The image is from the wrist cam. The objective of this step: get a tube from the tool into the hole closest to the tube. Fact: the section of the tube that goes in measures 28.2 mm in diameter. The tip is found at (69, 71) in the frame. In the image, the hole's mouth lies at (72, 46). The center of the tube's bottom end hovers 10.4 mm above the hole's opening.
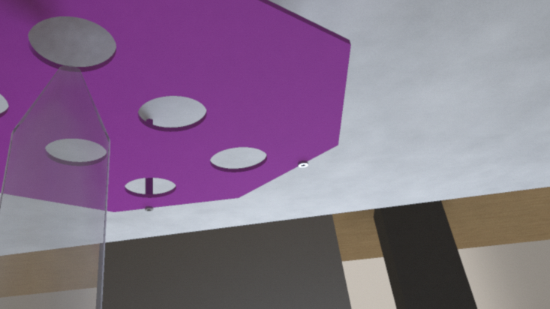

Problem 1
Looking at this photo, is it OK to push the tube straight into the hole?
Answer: Yes. It's lined up and straight, so push it straight in.

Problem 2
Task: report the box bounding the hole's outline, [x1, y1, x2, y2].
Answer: [27, 16, 116, 72]

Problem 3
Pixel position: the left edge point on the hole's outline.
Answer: (27, 39)

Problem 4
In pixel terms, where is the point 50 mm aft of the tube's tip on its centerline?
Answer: (52, 223)

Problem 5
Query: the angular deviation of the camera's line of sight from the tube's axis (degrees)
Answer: 54 deg

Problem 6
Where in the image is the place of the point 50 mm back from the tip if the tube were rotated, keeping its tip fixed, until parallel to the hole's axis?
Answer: (51, 223)

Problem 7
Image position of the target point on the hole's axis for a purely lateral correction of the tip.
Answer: (69, 71)

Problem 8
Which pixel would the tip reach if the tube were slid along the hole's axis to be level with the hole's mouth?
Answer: (72, 46)

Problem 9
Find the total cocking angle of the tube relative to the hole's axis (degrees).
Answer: 0 deg

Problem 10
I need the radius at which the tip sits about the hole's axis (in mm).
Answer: 0.1 mm
